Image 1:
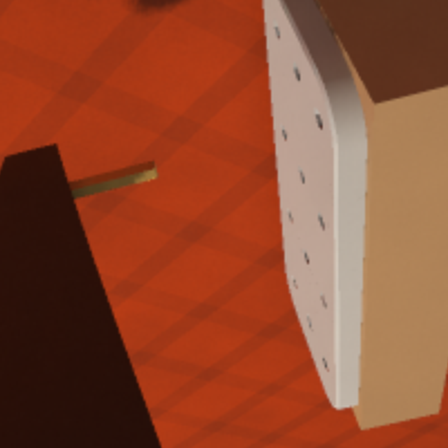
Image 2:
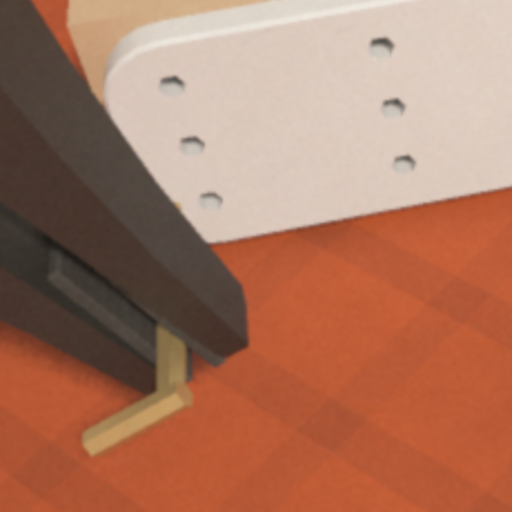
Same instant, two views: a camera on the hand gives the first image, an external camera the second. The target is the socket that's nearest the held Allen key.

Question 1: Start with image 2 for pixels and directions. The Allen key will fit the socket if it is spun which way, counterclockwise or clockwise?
clockwise
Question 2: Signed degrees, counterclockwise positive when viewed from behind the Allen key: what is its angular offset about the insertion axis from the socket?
+23.9
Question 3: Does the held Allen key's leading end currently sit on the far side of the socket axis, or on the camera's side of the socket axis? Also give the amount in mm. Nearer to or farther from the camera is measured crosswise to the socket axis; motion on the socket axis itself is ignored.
1.9 mm to the camera's side
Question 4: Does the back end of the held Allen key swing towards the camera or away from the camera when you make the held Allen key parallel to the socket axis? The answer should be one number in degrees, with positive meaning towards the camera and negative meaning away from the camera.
-0.4
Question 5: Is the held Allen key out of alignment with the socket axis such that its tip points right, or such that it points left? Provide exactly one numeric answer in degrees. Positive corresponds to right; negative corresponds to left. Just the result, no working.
-0.1
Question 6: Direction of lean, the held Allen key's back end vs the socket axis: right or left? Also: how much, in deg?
0.1° right
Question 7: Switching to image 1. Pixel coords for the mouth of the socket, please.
(318, 118)
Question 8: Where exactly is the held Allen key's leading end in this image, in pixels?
(156, 169)
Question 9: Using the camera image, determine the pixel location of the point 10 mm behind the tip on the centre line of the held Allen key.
(96, 184)
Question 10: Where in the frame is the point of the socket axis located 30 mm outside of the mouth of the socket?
(137, 163)
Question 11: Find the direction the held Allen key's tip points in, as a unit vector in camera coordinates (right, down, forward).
[0.96, -0.26, -0.08]
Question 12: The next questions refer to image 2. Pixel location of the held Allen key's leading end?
(169, 208)
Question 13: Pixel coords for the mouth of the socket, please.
(171, 86)
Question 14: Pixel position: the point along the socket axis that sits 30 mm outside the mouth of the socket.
(173, 234)
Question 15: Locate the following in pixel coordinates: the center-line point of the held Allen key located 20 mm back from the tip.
(171, 325)
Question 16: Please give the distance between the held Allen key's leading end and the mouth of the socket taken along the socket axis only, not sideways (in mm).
27.3
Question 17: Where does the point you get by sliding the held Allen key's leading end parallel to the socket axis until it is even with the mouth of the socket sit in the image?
(168, 75)
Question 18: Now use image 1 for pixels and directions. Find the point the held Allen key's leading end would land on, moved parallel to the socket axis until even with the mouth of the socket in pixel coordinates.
(322, 127)
